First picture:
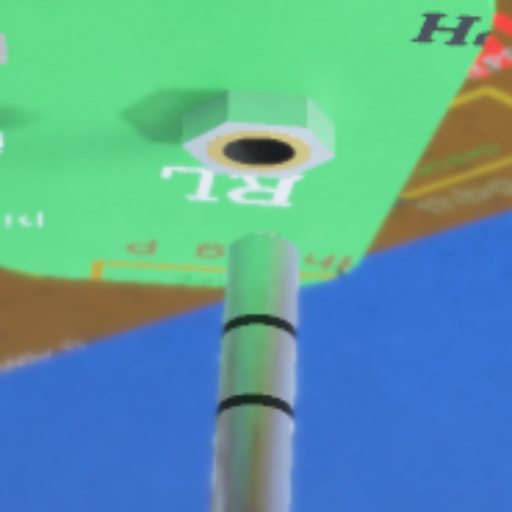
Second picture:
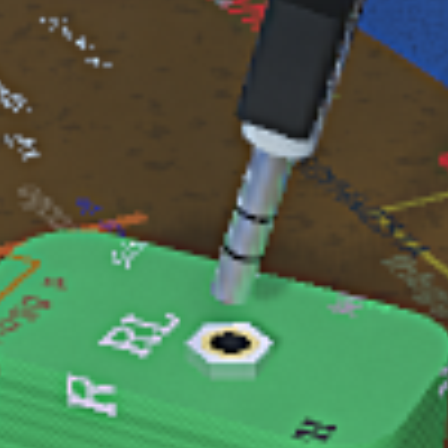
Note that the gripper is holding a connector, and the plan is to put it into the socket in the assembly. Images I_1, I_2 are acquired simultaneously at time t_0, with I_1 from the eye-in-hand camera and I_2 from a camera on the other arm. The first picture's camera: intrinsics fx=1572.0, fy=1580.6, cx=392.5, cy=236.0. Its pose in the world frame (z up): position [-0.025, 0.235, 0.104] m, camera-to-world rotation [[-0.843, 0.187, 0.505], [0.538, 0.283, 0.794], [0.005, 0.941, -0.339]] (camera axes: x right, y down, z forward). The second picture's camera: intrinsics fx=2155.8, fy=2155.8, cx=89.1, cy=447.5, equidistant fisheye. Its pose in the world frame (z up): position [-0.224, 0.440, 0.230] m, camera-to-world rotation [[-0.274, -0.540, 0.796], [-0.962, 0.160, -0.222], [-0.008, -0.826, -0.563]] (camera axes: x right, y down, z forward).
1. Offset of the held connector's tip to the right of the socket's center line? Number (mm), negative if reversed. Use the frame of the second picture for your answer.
-1
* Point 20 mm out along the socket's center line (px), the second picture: (233, 234)
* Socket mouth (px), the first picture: (259, 151)
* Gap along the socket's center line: 9 mm
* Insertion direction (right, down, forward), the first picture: [-0.01, -0.94, 0.34]
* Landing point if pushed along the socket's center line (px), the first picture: (266, 153)
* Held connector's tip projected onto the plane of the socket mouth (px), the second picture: (226, 344)
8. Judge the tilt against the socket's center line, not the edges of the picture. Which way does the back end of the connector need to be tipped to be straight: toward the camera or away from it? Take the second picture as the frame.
The back end needs to be tipped away from the camera.
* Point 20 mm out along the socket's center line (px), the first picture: (253, 366)
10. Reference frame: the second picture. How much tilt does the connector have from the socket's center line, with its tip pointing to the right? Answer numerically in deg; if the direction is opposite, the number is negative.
-14
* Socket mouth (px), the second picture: (229, 343)
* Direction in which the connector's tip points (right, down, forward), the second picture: [-0.22, 0.77, 0.60]
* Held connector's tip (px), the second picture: (227, 297)
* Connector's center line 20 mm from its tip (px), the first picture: (253, 450)
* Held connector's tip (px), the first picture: (264, 245)
